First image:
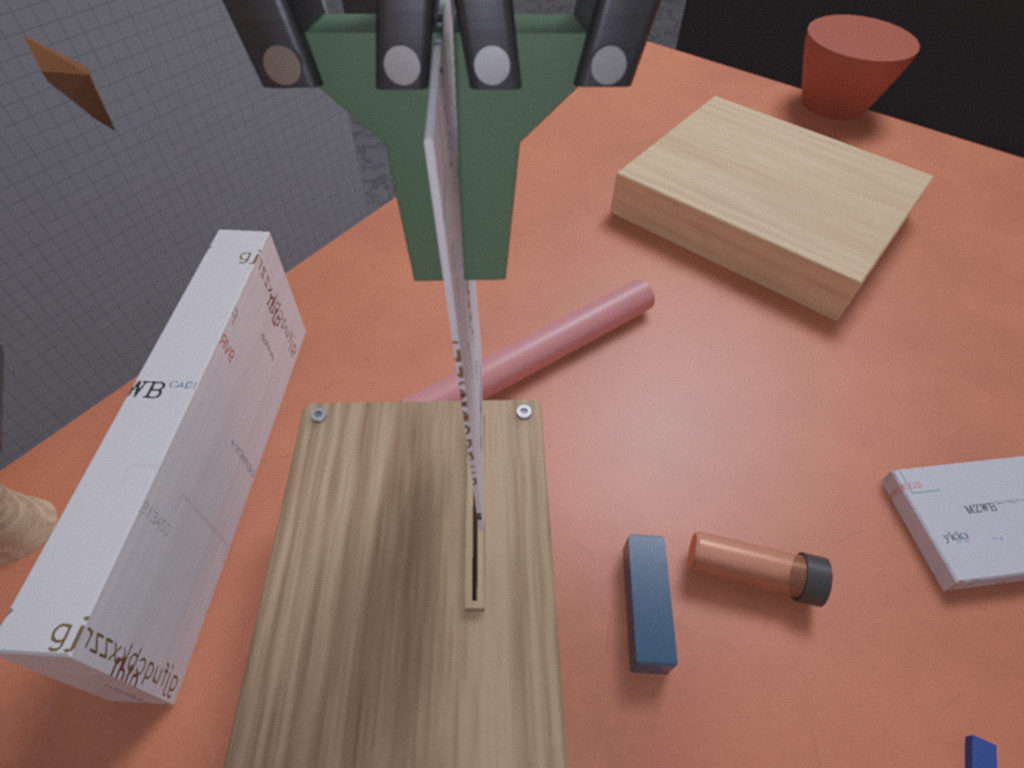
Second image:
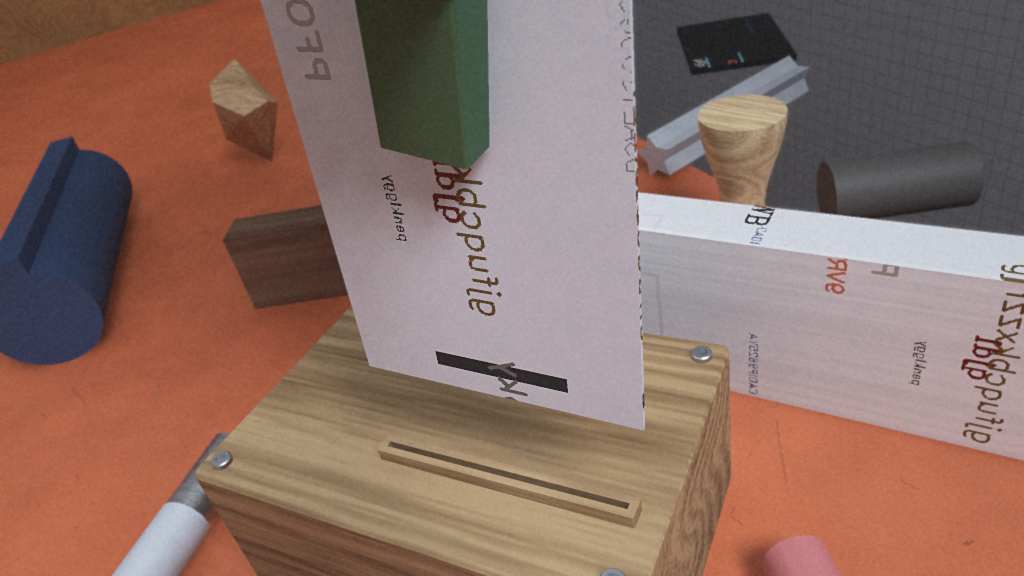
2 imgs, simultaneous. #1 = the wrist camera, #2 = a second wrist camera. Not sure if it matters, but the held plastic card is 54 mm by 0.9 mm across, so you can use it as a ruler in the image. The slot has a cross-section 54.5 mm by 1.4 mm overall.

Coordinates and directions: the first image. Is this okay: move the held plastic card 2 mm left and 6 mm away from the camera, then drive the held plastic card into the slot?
No. That move goes the wrong way. Swing the held plastic card's tail end 2° right and 3° towards the camera, pivoting on its leading end. Move the held plastic card 2 mm left and 6 mm towards the camera. Then slide it straight in.
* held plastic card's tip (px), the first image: (480, 427)
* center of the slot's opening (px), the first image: (475, 497)
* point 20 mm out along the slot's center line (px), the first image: (473, 458)
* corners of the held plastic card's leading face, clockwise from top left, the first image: (477, 349), (481, 349), (483, 524), (479, 525)
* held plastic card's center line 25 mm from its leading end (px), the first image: (472, 355)
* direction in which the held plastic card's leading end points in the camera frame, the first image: [0.02, 0.65, 0.76]
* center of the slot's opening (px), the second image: (499, 472)
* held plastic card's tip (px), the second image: (496, 394)
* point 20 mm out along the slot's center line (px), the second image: (479, 401)
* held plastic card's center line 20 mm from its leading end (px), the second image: (480, 303)
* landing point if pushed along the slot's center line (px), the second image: (520, 486)
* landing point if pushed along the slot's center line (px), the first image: (482, 478)
